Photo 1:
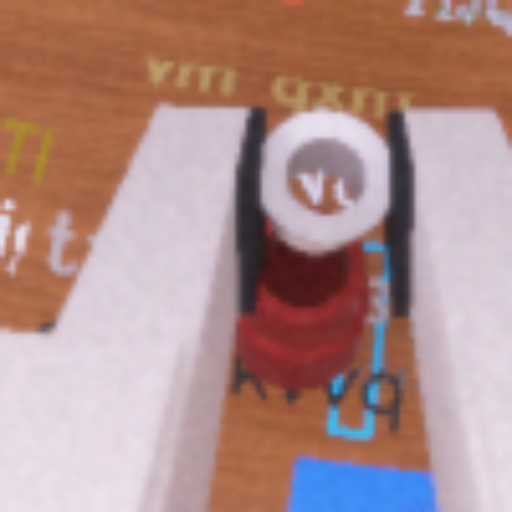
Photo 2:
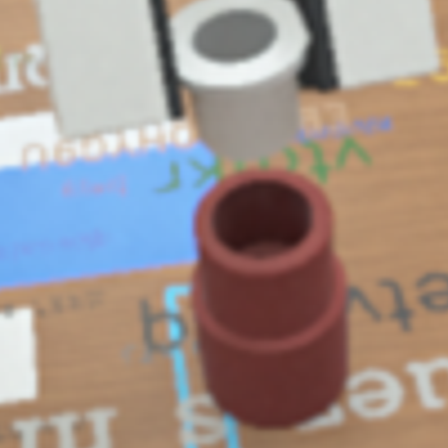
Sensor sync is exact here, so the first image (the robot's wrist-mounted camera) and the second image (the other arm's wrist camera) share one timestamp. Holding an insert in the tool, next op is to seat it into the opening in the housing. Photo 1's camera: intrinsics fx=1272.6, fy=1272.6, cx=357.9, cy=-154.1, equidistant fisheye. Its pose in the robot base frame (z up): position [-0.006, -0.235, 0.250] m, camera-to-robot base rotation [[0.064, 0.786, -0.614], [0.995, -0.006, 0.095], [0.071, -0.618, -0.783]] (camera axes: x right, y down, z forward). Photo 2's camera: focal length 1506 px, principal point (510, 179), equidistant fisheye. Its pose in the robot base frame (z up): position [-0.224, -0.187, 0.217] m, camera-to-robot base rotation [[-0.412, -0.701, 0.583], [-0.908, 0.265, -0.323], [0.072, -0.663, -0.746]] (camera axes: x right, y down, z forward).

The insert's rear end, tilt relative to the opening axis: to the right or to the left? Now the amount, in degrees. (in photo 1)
right, 3.4°

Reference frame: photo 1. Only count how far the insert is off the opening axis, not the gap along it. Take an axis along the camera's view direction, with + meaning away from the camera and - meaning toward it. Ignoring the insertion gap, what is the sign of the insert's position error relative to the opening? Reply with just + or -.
+

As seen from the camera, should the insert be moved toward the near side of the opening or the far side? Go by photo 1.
near

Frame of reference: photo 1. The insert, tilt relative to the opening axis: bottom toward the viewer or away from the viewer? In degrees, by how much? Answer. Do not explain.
away, 4.9°

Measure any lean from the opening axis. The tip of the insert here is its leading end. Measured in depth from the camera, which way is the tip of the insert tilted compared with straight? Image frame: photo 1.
Away from the camera

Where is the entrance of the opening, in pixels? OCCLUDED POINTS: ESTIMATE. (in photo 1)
(303, 263)

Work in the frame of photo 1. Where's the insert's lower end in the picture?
(315, 207)

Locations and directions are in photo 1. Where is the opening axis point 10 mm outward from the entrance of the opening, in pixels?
(305, 243)

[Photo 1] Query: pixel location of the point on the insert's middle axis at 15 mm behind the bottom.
(325, 177)

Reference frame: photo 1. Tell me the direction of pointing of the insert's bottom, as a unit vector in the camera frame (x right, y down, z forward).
[-0.12, 0.54, 0.83]

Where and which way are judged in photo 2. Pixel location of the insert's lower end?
(249, 124)

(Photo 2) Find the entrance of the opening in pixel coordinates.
(262, 218)

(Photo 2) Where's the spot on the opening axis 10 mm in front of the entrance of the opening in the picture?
(259, 174)

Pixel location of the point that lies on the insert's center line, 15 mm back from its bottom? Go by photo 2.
(235, 42)

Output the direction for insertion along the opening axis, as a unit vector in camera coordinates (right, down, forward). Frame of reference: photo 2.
[-0.07, 0.66, 0.75]

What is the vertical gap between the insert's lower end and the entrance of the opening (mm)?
22.6 mm

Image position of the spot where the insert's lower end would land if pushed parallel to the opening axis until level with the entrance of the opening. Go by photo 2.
(257, 227)

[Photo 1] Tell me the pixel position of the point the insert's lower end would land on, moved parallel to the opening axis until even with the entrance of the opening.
(310, 255)
